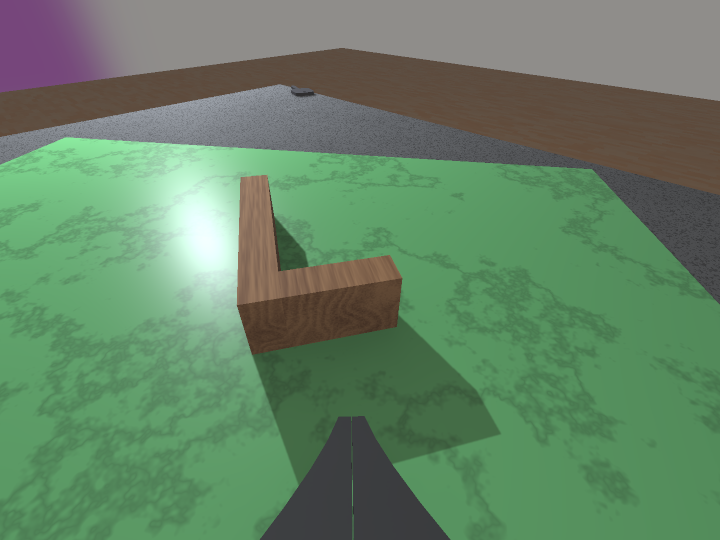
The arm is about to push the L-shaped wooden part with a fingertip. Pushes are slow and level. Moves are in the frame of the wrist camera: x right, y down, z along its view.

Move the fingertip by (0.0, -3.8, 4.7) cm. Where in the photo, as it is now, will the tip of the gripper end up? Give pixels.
(354, 291)

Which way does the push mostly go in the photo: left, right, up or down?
up

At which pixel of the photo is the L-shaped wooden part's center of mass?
(281, 261)

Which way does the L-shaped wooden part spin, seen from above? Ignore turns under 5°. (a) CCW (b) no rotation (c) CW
a
